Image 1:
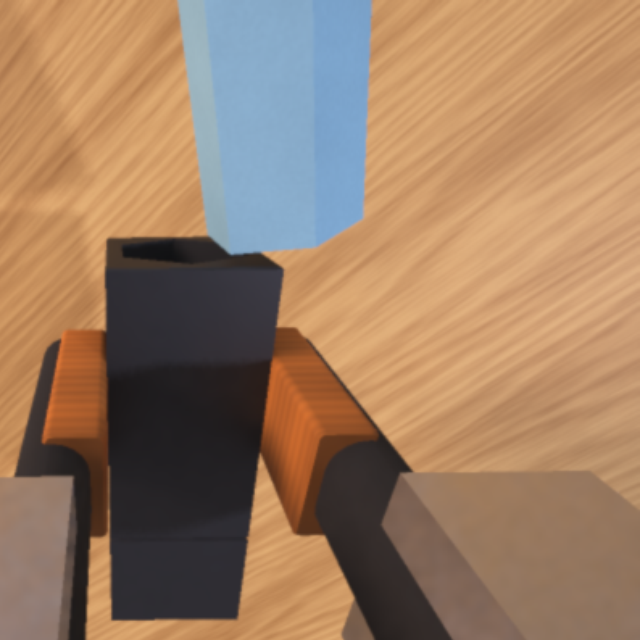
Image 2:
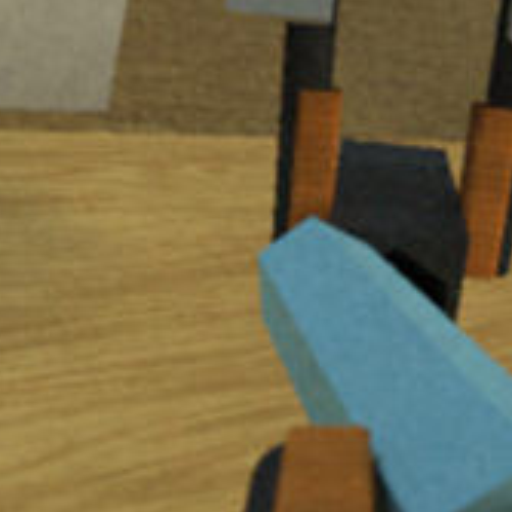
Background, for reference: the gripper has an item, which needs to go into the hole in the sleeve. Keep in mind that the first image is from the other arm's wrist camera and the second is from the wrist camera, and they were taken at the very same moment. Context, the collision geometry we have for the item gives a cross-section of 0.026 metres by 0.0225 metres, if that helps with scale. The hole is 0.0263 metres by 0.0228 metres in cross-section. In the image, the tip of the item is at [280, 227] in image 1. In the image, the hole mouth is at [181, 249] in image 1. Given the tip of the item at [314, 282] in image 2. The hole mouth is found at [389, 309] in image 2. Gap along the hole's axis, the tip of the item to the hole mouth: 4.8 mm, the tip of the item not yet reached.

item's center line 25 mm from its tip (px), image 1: [272, 62]
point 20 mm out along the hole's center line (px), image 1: [187, 133]
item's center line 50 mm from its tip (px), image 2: [369, 356]
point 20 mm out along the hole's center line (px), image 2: [391, 347]
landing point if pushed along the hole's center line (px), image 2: [315, 274]
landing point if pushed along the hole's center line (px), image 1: [276, 254]
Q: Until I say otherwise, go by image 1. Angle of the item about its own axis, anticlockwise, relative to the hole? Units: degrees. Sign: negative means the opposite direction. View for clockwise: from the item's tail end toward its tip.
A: +6.6
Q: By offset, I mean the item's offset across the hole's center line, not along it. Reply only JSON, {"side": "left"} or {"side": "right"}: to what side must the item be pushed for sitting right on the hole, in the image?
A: {"side": "left"}
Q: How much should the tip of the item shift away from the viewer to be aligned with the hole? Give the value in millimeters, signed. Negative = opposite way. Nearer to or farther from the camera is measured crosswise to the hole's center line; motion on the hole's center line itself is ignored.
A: +2.3
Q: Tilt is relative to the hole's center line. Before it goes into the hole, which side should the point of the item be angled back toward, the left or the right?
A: It should be angled back toward the left.
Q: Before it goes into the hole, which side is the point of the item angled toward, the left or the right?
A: It's angled toward the right.
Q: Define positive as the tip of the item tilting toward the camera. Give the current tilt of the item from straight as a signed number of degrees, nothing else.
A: -10.1
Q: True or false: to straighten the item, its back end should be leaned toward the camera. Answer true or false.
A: false
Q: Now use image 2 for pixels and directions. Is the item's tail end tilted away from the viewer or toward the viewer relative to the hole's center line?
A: toward
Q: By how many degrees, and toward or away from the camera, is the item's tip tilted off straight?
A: 6.9 degrees, away from the camera.
